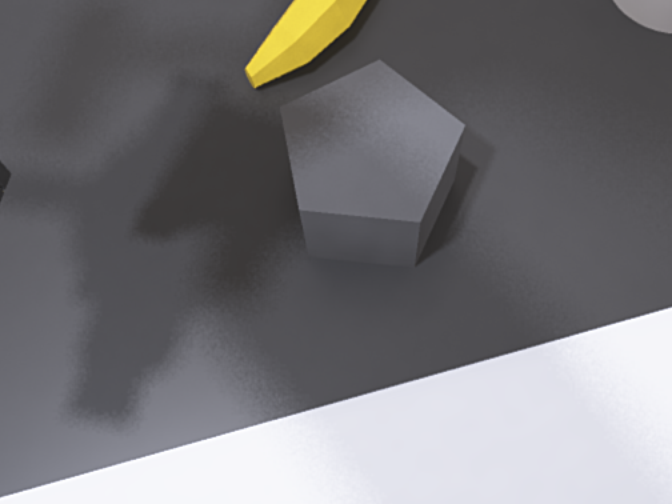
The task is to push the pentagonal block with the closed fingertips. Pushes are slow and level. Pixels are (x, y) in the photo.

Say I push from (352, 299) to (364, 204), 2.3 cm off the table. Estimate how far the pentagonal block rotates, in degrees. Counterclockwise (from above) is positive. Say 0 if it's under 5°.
0
